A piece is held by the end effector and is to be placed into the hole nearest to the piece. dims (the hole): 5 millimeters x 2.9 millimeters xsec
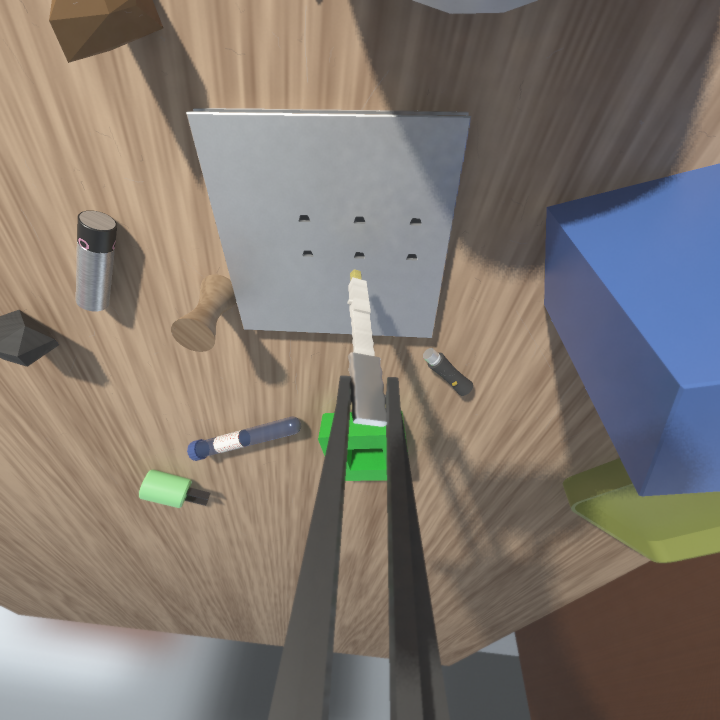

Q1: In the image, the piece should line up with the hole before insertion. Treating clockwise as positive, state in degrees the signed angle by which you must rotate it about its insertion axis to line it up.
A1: -22°
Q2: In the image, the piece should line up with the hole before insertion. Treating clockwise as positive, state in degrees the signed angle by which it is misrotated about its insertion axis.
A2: +22°
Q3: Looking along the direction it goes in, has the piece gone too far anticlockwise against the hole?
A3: No
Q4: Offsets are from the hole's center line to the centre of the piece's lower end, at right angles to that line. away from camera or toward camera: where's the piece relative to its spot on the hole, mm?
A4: away from camera, 1 mm
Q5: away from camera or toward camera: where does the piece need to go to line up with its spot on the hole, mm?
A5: toward camera, 1 mm
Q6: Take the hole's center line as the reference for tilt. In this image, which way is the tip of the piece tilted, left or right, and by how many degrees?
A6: Left, 9 degrees
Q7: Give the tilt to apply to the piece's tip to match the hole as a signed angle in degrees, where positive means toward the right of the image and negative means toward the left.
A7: +9°
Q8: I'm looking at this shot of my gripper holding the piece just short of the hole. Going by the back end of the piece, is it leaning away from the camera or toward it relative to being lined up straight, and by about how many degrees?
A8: Away from the camera, 10°
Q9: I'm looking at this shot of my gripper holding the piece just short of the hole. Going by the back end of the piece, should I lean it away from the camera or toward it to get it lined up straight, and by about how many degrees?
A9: Toward the camera, 10°
